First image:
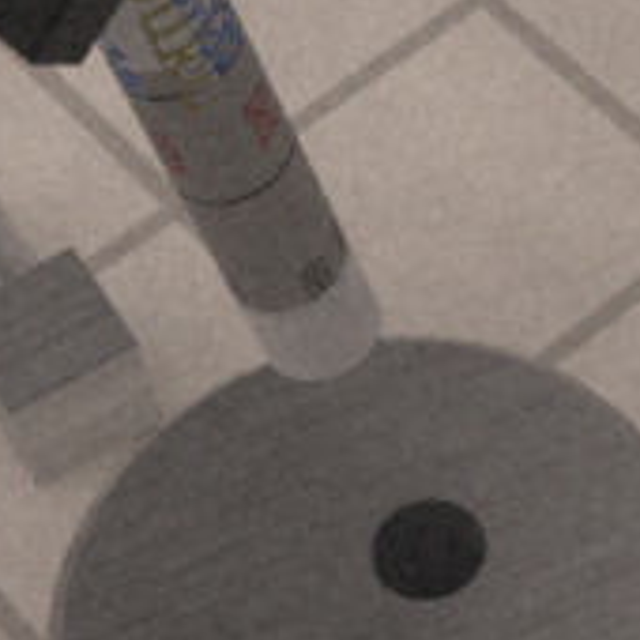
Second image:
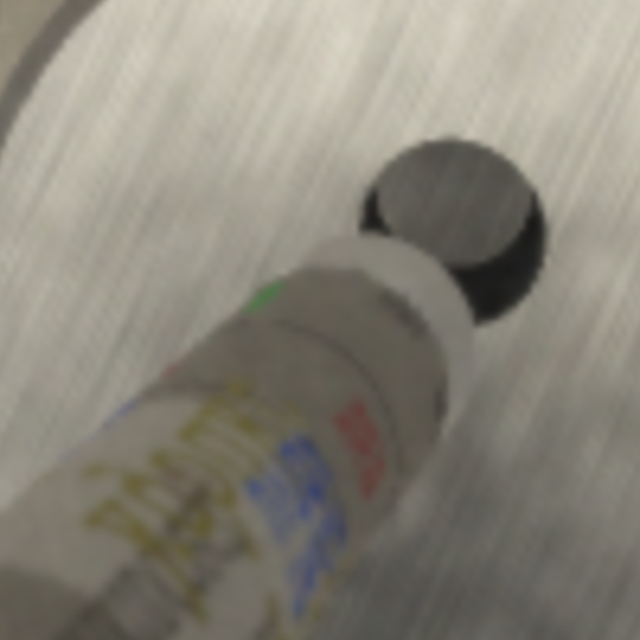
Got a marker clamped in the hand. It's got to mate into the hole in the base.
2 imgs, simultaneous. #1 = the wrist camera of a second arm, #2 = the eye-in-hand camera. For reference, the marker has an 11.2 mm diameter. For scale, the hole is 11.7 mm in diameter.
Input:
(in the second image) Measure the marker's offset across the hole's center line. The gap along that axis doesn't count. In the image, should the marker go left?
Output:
No
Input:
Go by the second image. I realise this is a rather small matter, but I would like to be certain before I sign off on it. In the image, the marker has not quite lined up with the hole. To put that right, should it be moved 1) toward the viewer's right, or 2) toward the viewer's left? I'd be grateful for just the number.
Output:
1
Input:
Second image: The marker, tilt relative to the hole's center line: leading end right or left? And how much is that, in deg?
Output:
Right, 8.1°
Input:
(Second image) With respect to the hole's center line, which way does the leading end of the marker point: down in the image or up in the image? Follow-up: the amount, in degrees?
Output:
Up, 4.4°
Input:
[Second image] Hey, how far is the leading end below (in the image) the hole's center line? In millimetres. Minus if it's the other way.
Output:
3
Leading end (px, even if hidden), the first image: (325,336)
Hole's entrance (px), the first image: (428,549)
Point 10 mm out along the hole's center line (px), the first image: (416,497)
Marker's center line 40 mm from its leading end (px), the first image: (181,55)
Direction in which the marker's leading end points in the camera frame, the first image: [0.22, 0.61, 0.76]
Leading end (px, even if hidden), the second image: (372,339)
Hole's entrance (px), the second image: (453,232)
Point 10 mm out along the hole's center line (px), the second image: (453,245)
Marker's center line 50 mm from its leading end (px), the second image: (157,578)
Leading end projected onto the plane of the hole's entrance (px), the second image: (386,275)
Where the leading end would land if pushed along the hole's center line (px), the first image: (378,545)
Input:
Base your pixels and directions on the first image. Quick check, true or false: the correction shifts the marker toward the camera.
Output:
True
